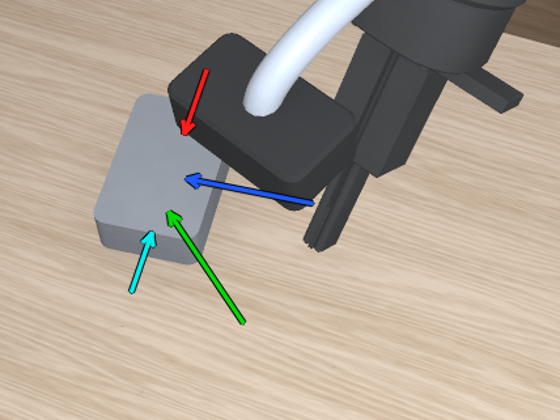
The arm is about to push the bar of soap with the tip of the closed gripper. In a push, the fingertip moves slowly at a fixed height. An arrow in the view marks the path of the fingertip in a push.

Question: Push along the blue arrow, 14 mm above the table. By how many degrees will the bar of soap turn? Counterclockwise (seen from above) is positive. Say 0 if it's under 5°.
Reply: 0
